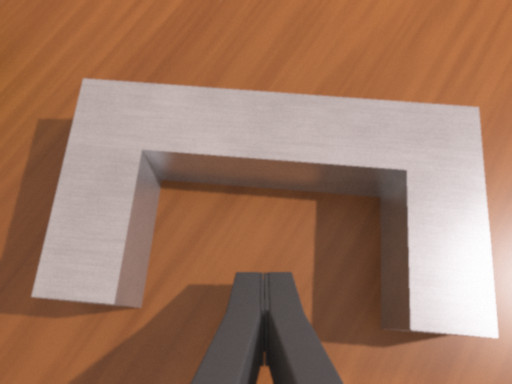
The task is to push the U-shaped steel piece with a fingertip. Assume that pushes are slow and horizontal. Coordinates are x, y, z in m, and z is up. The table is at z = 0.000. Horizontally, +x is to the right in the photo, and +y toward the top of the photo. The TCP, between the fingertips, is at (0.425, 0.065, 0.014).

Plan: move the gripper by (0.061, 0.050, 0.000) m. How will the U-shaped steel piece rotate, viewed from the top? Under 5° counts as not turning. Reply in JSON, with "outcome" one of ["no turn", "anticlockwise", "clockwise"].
{"outcome": "anticlockwise"}

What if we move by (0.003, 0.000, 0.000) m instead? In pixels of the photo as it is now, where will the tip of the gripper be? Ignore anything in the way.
(272, 299)

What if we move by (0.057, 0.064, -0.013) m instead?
(398, 143)
